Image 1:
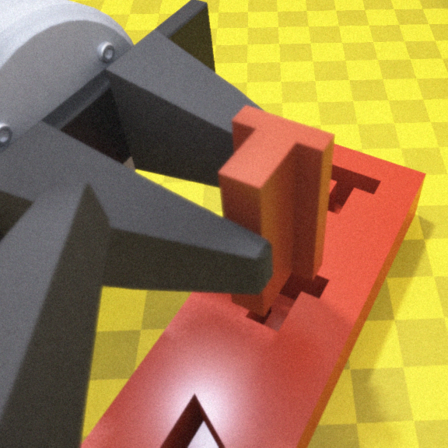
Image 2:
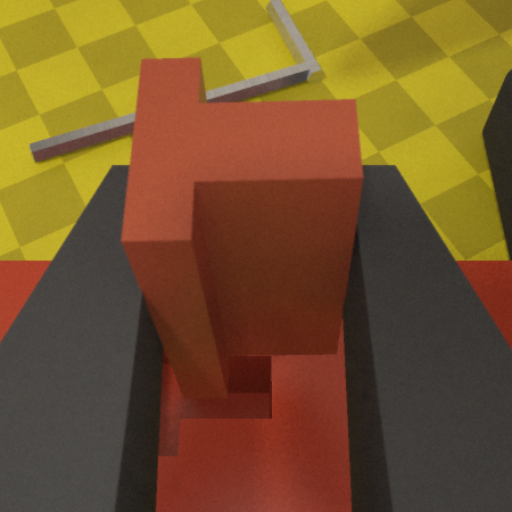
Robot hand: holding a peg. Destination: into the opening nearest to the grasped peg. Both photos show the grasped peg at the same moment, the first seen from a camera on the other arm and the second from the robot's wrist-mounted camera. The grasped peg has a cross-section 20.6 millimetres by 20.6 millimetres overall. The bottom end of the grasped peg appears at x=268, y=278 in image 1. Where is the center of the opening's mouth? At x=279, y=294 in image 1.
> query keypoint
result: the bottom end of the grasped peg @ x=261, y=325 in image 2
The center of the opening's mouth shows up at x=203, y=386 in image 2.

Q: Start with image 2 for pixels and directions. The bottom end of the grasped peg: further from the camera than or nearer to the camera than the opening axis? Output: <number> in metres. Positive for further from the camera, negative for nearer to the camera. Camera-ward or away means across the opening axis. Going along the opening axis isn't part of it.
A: 0.001
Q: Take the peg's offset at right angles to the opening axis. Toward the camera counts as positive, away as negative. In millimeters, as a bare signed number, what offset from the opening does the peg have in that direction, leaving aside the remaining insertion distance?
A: -1
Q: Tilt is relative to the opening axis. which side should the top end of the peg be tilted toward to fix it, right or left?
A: right
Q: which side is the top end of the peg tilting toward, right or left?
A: left
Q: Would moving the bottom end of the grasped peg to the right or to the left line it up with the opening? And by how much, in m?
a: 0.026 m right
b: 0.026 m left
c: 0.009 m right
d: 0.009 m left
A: d
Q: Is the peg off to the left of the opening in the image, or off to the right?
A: It's off to the right.
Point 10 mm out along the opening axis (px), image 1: x=279, y=274
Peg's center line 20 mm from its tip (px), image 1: x=267, y=225
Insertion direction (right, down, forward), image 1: [-0.01, 0.65, 0.76]
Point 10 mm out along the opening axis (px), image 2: x=200, y=365
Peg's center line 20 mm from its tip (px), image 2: x=255, y=257
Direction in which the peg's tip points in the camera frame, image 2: [0.04, 0.53, 0.85]
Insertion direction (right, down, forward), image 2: [0.00, 0.53, 0.85]
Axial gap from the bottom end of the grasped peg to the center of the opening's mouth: 0.021 m
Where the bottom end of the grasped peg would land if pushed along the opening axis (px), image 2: x=259, y=376
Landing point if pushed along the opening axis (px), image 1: x=270, y=321
